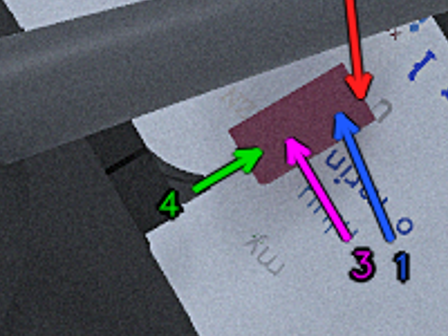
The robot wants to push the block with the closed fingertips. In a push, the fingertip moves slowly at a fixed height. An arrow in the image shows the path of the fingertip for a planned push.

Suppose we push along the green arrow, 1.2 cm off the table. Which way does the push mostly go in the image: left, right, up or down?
right

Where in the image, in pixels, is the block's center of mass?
(304, 124)

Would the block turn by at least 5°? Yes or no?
No
